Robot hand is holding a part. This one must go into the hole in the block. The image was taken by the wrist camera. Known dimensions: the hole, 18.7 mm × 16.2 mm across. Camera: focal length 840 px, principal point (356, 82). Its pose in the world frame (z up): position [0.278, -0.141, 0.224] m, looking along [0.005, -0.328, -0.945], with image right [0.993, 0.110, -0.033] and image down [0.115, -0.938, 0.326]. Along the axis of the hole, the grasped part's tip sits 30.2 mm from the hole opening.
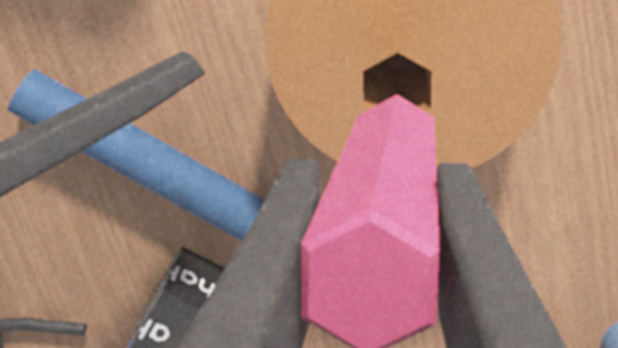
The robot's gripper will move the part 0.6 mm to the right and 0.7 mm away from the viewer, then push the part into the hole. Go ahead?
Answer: Not yet. Swing the part's rear end 3 degrees to the right and 11 degrees away from the viewer, pivoting on its tip. Then make that move, and push it straight in.

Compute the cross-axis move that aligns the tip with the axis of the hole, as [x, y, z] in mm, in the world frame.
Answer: [0.7, -0.6, 0.0]

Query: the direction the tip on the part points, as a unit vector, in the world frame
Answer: [0.07, -0.17, -0.98]

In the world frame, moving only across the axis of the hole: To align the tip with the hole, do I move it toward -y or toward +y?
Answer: -y
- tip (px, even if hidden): (395, 136)
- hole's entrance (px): (397, 89)
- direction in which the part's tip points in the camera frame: [0.08, -0.15, 0.99]
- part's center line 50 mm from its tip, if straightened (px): (399, 270)
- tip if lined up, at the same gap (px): (399, 140)
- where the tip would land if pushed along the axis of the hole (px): (394, 87)
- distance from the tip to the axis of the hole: 1.0 mm
